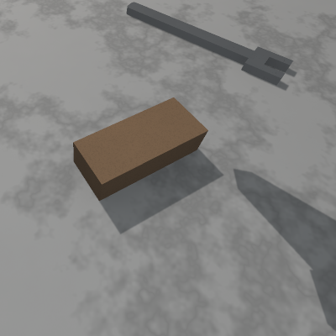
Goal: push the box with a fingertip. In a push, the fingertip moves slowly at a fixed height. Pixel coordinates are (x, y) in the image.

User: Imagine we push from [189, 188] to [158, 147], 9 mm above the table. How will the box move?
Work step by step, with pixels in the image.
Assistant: In the image, it goes mostly up.
The center of mass is at [138, 146].
The push's line passes right of the center of mass.
Pushing up, right of the center of mass, turns it counterclockwise.
Answer: It slides, and turns counterclockwise by about 30° (seen from above).
